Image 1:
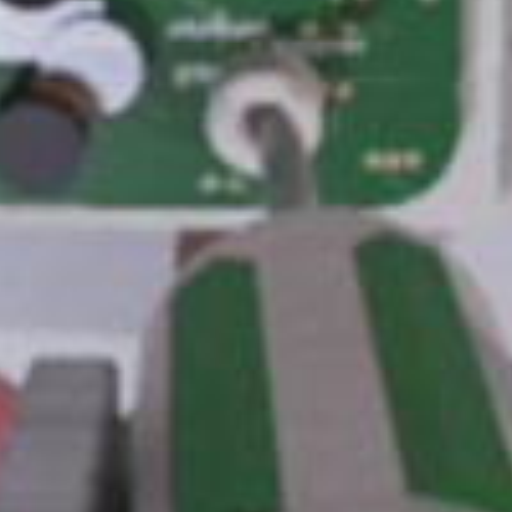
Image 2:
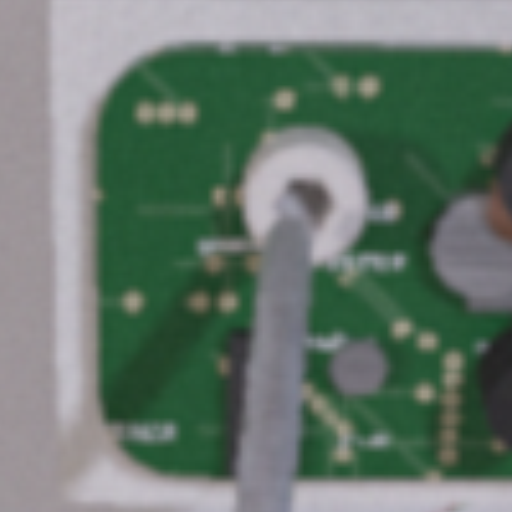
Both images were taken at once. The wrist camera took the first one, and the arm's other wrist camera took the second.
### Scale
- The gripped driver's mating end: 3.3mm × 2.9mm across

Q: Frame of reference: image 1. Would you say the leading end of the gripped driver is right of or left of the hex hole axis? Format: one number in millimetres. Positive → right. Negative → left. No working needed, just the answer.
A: 1

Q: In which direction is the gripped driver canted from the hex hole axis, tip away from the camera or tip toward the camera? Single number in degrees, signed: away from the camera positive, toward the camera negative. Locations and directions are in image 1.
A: 11

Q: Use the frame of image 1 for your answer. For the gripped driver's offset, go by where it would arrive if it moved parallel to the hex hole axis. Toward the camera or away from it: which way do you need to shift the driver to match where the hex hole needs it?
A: Away

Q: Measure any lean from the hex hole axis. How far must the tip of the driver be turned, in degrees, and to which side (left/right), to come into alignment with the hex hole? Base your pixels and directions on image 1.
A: 3 degrees, right
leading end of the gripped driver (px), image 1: (279, 135)
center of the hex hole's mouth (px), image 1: (264, 125)
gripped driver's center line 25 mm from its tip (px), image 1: (296, 232)
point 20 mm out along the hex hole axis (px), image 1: (255, 250)
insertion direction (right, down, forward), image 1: [0.00, -0.49, 0.87]
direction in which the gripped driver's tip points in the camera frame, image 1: [-0.07, -0.33, 0.94]
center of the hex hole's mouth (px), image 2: (305, 207)
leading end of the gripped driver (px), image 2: (288, 237)
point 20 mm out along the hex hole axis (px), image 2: (315, 304)
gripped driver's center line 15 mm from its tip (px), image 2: (277, 352)
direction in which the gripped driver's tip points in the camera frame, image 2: [0.07, -0.64, 0.77]
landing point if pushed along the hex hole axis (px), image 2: (287, 220)
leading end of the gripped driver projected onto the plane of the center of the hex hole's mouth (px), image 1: (281, 114)
